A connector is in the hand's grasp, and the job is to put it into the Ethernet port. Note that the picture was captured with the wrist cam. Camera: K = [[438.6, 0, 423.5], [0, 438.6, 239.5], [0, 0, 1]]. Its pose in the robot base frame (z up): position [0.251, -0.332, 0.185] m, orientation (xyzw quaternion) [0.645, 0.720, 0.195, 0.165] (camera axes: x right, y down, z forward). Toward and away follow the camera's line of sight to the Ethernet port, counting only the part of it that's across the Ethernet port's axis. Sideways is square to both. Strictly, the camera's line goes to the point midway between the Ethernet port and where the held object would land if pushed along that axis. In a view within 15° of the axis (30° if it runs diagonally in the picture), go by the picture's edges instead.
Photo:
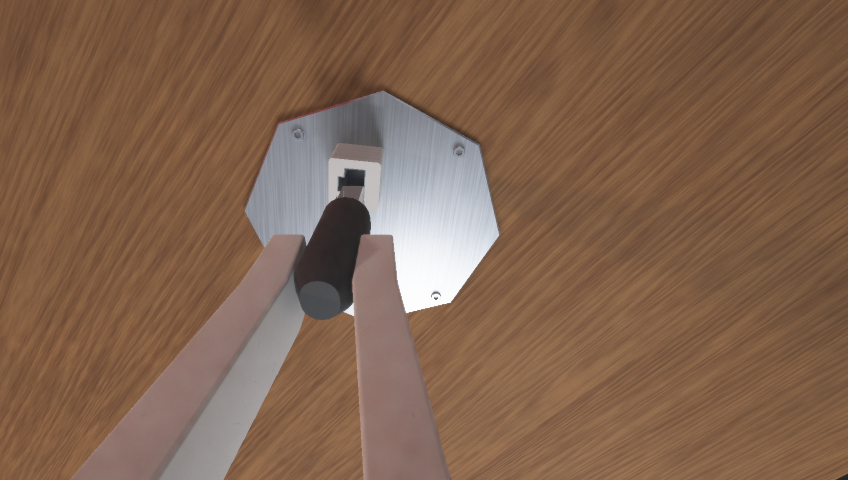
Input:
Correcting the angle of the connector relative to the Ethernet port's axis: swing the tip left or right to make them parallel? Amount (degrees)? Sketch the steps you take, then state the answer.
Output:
Tip at [354, 202]
50 mm back along its center line: [324, 287]
If it were straight, that would be at [327, 293]
The difference has a component of 4.4 px left
At about 4.45 px/mm, that's 4.4 / 4.45 = 1.0 mm
Its tail end leans asin(1.0 / 50) = 1° that way, so its tip points right
=> Left, 1°

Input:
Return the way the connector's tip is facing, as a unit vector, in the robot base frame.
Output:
[0.03, 0.01, -1.00]

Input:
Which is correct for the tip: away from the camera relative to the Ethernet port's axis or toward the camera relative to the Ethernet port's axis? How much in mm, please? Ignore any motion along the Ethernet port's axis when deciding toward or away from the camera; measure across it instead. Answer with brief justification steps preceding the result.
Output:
Tip at [354, 202], Ethernet port at [354, 185]
Gap along the axis ≈ 16.2 mm
Pushed straight in, it lands at [360, 183]
Its miss has a component of 3.5 px toward the camera
Scale that way ≈ 2.55 px/mm
Offset = 3.5 / 2.55 = 1.4 mm
=> Toward, 1.4 mm

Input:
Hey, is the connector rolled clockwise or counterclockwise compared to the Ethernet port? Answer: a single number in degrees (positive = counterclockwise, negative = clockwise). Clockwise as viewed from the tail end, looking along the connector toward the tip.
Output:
7

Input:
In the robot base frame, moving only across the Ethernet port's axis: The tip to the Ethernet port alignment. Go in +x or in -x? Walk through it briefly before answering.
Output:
Move right ≈ -1.8 mm, along [0.23, 0.97, 0.00]
Move away from the camera ≈ 1.4 mm, along [0.97, -0.23, 0.00]
x: -1.8 × 0.23 + 1.4 × 0.97 = 0.9 mm
=> +x

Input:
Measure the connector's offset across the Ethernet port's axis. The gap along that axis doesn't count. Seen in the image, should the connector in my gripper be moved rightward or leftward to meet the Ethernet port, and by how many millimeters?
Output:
Leftward, 1.8 mm

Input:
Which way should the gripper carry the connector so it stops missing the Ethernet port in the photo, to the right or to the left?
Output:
It should carry it to the left.

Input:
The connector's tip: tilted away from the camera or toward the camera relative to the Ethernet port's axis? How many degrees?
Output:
Away, 2°

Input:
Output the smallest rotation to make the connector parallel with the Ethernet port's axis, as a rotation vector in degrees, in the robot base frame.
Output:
[-1, 2, 0]

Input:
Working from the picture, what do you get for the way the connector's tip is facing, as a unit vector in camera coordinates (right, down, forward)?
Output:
[-0.01, -0.46, 0.89]
